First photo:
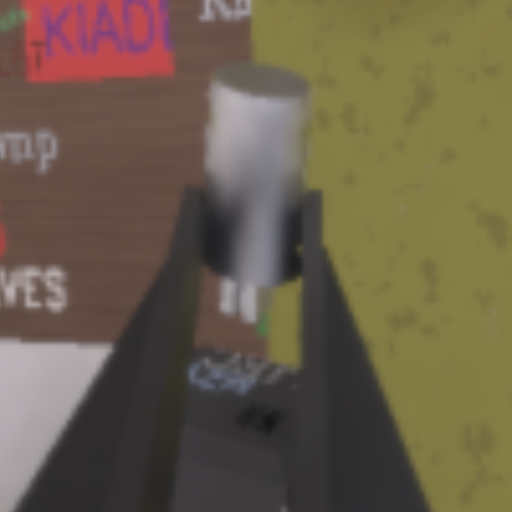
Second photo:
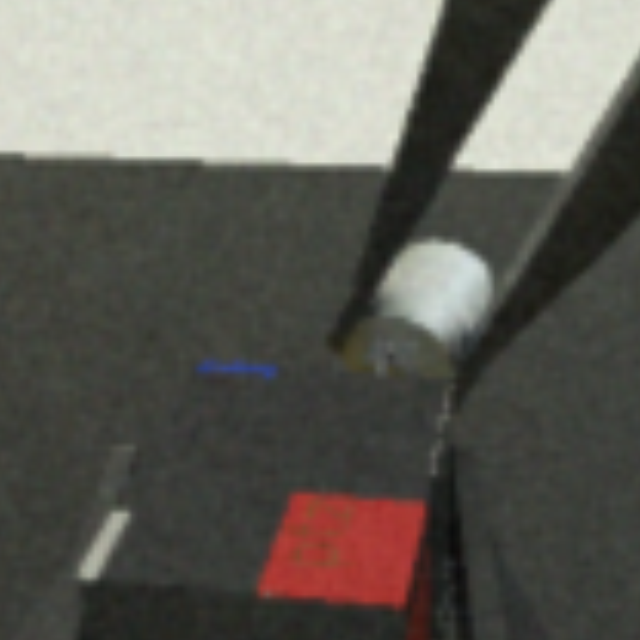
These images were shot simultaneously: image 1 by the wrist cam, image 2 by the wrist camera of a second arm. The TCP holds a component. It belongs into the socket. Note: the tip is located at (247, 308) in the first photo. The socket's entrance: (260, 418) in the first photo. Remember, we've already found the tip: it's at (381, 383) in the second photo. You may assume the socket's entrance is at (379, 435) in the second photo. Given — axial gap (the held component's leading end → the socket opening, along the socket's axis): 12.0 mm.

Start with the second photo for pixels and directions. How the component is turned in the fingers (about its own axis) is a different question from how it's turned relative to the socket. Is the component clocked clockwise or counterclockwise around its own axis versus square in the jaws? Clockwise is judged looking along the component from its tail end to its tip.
clockwise

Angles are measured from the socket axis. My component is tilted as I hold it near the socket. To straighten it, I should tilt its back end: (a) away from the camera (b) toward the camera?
a

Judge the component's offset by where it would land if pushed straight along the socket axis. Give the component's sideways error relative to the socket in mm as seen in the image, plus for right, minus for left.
-1.4 mm

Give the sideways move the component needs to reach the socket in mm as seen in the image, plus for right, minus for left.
+1.4 mm

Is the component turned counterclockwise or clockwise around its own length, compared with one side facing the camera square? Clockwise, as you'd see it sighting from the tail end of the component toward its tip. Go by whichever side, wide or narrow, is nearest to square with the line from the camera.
clockwise

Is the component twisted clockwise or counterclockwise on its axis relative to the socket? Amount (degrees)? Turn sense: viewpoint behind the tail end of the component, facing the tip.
Can't tell exactly from this view: probably between 26° clockwise and 8° counterclockwise. I'd look again from closer, or from another side.

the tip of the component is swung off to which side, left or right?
left

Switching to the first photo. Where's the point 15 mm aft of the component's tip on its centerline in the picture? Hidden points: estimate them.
(255, 185)

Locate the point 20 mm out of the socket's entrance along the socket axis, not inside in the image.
(254, 241)

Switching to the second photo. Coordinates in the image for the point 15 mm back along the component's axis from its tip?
(417, 323)

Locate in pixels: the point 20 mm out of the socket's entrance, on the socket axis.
(403, 353)

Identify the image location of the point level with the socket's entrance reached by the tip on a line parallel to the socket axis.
(366, 434)

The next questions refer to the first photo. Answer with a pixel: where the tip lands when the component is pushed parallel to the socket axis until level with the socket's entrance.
(250, 415)

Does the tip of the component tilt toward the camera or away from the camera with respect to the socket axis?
away

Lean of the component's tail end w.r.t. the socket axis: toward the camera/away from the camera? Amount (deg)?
toward, 8°
